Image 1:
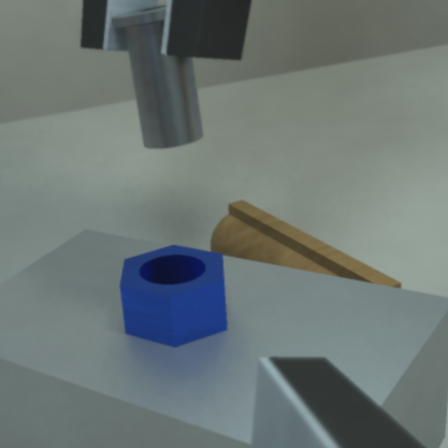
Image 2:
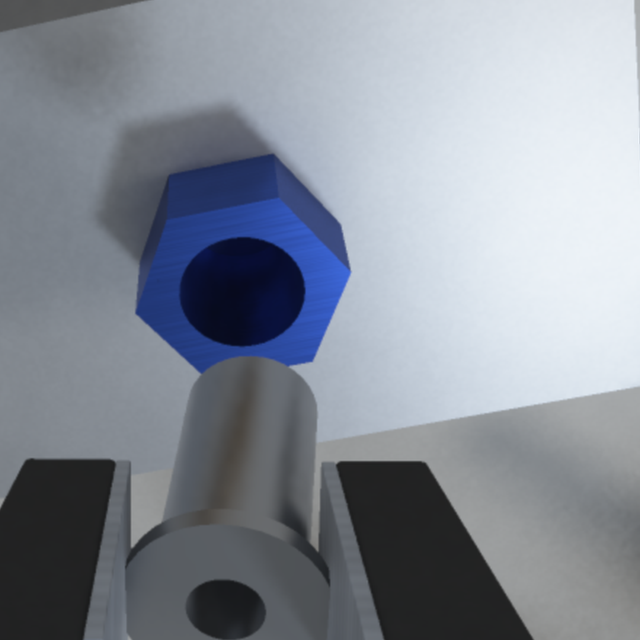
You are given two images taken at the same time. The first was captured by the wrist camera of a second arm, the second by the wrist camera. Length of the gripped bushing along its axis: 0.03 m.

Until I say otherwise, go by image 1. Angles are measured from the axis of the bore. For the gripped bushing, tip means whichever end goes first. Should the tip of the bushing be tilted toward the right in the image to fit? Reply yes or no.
no

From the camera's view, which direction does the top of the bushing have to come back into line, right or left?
Right
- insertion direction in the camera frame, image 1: [0.15, 0.90, 0.42]
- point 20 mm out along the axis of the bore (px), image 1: (165,193)

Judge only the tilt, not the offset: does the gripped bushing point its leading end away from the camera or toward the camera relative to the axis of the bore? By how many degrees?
5 deg toward

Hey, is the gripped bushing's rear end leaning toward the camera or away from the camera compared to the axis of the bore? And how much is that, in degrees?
5 deg away
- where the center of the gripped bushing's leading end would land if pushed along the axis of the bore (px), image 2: (243,267)
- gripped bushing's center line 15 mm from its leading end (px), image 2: (240,501)
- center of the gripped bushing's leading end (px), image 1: (173,140)
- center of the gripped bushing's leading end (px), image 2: (252,411)
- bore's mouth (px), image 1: (172,269)

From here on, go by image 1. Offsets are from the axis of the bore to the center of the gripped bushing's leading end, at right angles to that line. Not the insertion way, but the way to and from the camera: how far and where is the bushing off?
2.6 mm too far from the camera

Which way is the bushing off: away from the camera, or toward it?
away
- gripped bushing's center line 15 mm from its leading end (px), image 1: (163,75)
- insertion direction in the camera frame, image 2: [0.00, -0.51, 0.86]
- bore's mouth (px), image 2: (242,293)
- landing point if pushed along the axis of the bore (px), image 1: (183,263)
